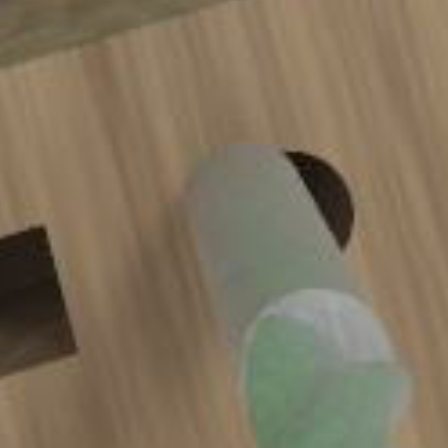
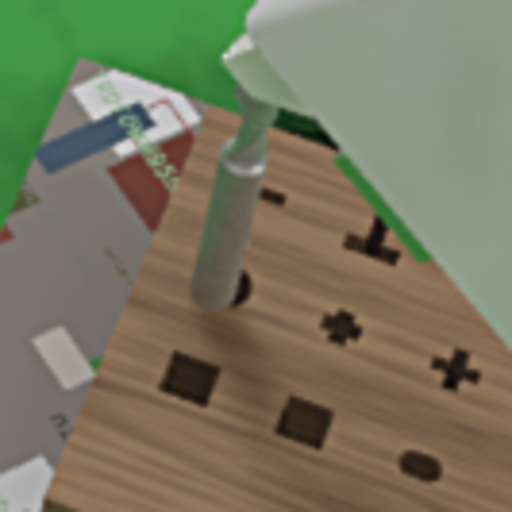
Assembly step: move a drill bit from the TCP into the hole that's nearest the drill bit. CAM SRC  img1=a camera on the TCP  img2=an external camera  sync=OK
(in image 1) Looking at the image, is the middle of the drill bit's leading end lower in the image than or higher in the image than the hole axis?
higher
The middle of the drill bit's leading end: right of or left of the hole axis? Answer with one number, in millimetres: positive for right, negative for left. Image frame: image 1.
-2.6
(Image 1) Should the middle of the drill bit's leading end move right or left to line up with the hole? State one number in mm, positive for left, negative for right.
-2.6
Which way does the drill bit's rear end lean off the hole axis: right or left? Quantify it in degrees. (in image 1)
1° left
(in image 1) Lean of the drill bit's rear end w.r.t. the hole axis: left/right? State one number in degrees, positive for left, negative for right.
1
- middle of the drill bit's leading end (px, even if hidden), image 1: (245, 199)
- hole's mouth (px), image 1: (291, 216)
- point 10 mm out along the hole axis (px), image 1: (314, 256)
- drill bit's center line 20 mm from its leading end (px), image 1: (280, 285)
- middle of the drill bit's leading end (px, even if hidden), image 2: (212, 292)
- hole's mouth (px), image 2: (228, 285)
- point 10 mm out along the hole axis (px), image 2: (237, 245)
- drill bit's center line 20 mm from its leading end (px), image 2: (230, 214)
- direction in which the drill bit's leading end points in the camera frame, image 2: [-0.04, 0.65, 0.76]
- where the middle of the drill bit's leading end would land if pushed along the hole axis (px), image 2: (211, 293)
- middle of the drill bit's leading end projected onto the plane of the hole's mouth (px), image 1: (244, 198)
